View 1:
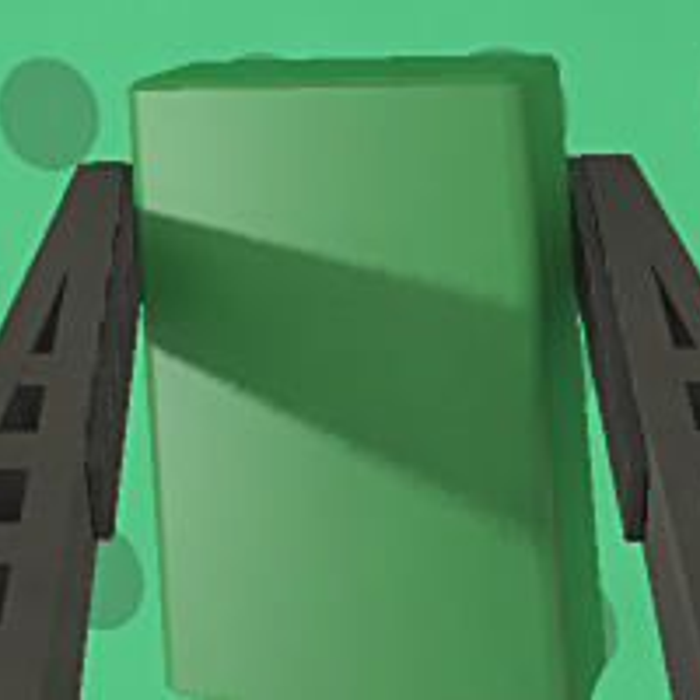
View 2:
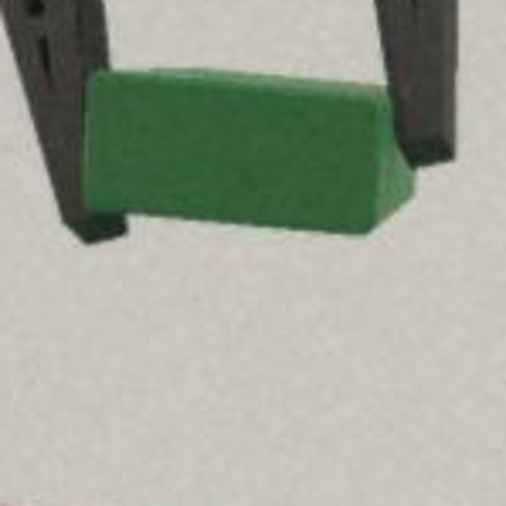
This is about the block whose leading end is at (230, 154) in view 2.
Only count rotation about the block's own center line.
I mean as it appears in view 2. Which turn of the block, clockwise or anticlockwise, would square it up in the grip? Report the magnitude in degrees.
anticlockwise, 18°

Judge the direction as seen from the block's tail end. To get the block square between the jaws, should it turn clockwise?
yes

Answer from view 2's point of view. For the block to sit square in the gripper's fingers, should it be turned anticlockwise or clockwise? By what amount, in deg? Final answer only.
anticlockwise, 18°
